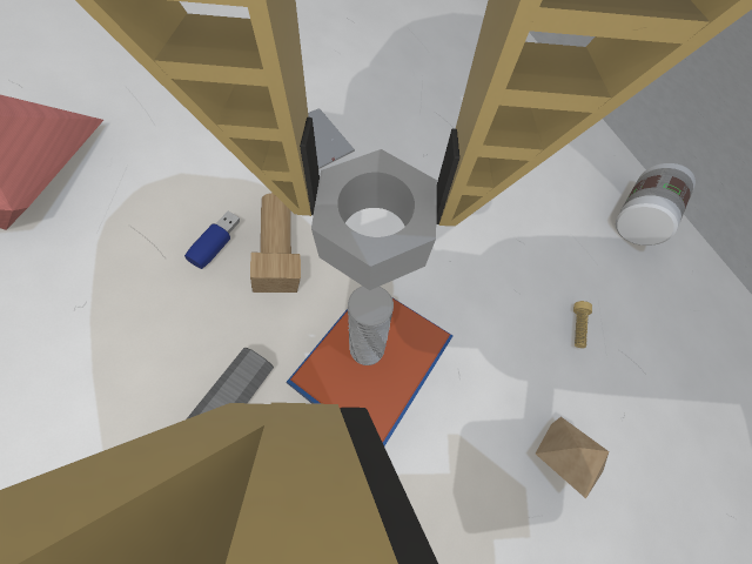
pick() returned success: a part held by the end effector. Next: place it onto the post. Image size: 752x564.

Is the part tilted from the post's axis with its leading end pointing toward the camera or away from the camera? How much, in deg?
away, 8.3°
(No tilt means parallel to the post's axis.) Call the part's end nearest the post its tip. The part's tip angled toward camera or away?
away
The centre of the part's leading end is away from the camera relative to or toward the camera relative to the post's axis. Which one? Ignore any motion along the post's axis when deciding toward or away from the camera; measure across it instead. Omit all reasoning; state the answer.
away
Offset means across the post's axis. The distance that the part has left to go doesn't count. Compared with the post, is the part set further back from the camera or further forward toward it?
Further back
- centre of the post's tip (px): (370, 303)
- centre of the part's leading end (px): (374, 235)
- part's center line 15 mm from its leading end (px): (376, 207)
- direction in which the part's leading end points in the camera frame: [-0.03, 0.37, 0.93]
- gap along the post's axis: 44.1 mm
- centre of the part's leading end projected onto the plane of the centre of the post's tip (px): (369, 300)
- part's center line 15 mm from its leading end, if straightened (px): (377, 201)
